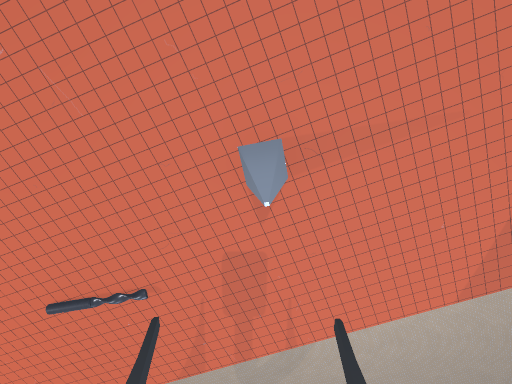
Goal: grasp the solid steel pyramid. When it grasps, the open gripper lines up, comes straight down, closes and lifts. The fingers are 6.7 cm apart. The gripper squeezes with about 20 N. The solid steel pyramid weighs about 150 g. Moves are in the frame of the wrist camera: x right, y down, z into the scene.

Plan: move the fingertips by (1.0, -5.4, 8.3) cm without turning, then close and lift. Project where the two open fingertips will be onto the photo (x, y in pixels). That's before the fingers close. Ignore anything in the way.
(211, 184) and (321, 186)

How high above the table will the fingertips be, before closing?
3.8 cm

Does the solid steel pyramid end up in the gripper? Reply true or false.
true

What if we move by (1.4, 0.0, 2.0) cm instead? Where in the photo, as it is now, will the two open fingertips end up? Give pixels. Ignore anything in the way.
(202, 305) and (355, 306)

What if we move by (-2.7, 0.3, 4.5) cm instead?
(129, 296) and (262, 298)
